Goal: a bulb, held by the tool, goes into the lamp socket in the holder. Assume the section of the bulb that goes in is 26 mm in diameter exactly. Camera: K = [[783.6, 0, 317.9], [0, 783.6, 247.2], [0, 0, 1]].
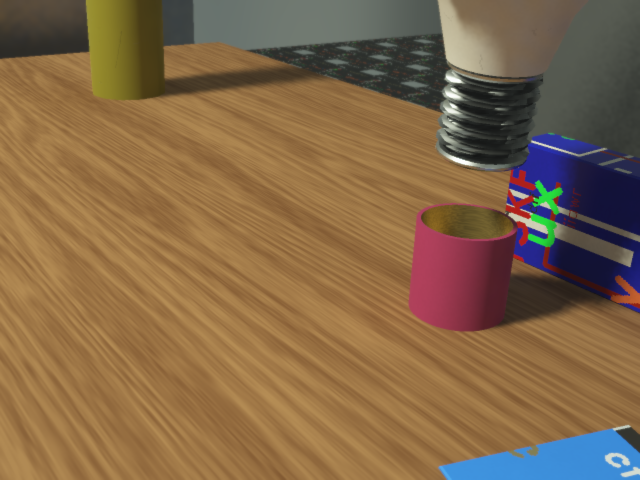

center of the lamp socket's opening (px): (466, 221)
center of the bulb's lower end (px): (480, 154)
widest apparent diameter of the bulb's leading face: 87 px
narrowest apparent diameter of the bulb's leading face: 32 px
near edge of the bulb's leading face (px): (478, 170)
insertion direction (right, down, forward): [-0.04, 0.91, 0.41]
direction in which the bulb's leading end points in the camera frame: [-0.05, 0.87, 0.50]
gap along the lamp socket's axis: 0.0210 m
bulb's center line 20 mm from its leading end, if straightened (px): (489, 81)
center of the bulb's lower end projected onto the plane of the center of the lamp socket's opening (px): (471, 224)

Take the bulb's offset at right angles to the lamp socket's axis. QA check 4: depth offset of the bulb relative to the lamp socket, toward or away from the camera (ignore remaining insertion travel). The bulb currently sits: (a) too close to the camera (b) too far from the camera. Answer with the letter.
a

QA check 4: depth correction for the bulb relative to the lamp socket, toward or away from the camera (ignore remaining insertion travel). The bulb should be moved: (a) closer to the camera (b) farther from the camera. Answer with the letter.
b

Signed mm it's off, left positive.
-1.5 mm

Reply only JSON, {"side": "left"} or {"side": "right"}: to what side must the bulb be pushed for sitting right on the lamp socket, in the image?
{"side": "left"}

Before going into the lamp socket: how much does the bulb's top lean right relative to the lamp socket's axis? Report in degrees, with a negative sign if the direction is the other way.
2.3

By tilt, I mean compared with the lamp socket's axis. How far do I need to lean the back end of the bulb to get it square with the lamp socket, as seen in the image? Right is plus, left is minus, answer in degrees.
-2.3°

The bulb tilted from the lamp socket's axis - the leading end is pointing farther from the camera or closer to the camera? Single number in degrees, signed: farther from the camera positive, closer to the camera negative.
5.4
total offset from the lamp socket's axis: 0.0027 m
